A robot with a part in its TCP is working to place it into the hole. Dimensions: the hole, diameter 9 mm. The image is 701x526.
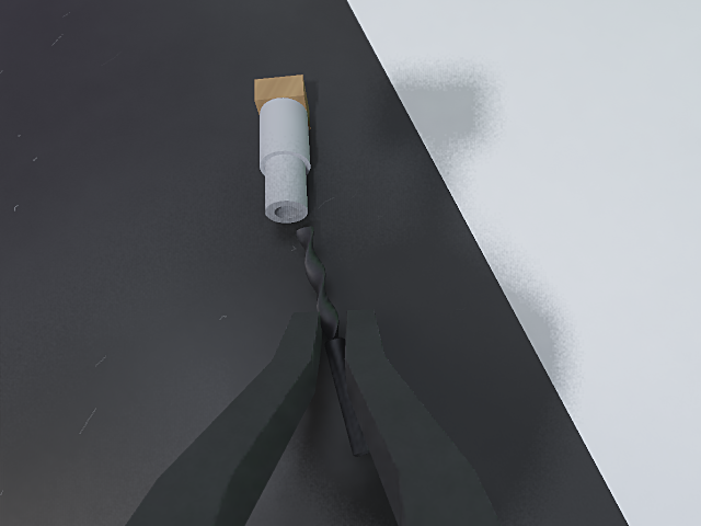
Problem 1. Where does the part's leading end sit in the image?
[304, 229]
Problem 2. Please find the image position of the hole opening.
[286, 212]
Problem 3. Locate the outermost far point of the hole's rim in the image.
[286, 218]
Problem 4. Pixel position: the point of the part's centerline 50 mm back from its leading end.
[338, 356]
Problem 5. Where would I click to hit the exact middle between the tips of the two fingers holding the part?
[334, 326]
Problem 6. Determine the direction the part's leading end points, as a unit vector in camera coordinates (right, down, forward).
[-0.27, -0.87, 0.42]
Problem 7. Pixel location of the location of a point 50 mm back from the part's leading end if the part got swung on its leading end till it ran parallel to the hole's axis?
[310, 362]
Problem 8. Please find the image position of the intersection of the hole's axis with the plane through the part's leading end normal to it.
[286, 229]
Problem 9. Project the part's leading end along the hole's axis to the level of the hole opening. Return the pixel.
[303, 212]
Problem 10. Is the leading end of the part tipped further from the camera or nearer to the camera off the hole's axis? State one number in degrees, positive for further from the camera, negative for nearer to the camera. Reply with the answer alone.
2
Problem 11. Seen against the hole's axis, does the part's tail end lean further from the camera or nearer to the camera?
nearer
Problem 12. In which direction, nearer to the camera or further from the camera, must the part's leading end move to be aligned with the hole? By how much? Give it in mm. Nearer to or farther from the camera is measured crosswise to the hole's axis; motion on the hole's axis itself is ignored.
nearer, 0.6 mm
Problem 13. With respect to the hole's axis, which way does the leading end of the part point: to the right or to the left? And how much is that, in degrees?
left, 11°
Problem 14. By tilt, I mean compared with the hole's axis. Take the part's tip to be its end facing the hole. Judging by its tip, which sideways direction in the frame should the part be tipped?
Right
